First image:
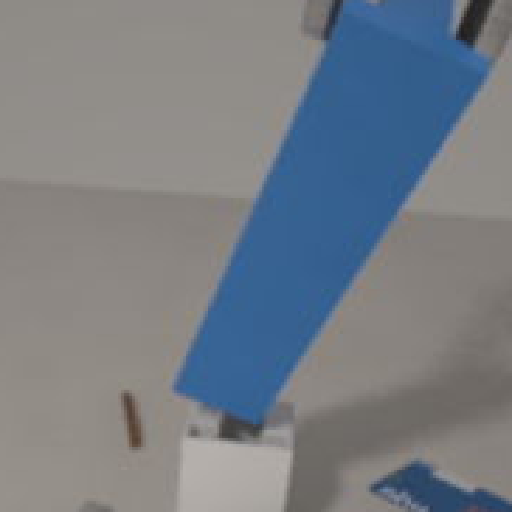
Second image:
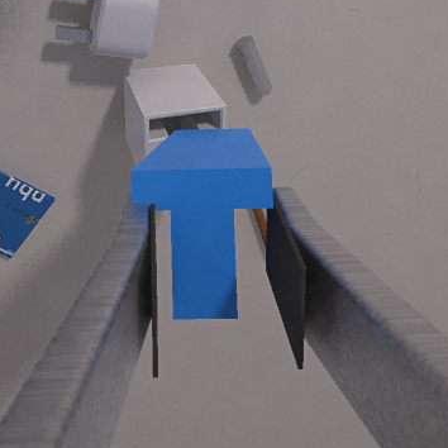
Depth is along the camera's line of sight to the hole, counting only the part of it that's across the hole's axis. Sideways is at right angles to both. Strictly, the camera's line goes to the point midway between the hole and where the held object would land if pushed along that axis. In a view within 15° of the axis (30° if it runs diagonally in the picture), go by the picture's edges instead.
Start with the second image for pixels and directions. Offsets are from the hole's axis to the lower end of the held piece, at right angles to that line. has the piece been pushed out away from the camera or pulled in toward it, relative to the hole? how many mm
pushed out away from the camera, 5 mm
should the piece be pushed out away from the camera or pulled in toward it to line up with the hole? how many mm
pulled in toward the camera, 5 mm
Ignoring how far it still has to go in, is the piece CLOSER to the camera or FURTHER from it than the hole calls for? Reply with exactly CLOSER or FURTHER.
FURTHER
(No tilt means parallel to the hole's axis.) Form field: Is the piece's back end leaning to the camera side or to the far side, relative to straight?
The back end leans 29° to the camera side.
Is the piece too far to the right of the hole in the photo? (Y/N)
Y
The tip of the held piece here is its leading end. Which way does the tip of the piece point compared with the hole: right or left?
Right
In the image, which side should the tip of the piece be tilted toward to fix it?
Left
